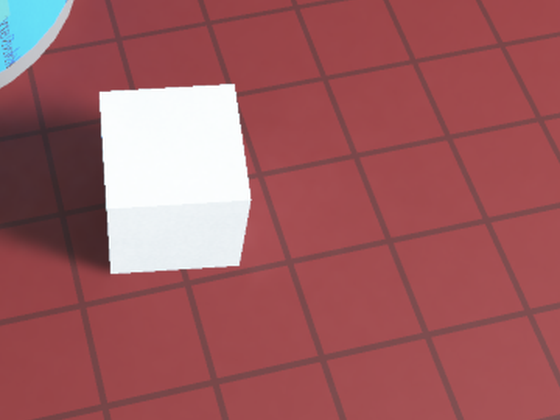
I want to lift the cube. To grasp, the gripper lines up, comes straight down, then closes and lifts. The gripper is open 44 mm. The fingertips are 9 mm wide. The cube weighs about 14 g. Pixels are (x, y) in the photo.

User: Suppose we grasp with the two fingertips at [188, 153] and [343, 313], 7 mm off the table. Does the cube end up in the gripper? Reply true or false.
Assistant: false
